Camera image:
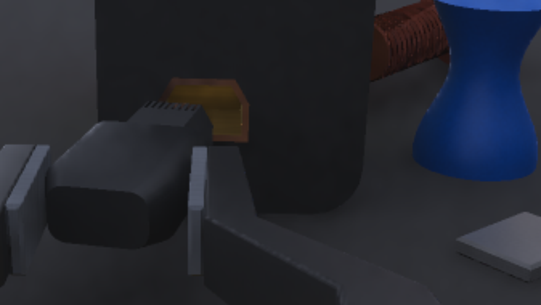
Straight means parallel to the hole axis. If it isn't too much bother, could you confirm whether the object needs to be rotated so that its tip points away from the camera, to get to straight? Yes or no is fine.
Yes

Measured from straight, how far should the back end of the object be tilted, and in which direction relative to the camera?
2°, toward the camera

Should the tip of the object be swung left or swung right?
It should be swung left.

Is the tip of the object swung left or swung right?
It's swung right.

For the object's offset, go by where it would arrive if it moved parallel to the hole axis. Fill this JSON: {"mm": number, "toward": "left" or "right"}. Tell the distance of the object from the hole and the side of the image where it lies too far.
{"mm": 4.6, "toward": "left"}

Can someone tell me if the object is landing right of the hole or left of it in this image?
It's landing left of it.

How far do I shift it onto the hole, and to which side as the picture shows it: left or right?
4.6 mm to the right

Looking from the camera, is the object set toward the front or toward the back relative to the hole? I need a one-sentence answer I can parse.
It is set toward the back.

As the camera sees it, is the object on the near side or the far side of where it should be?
the far side

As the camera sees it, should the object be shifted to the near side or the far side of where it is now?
the near side
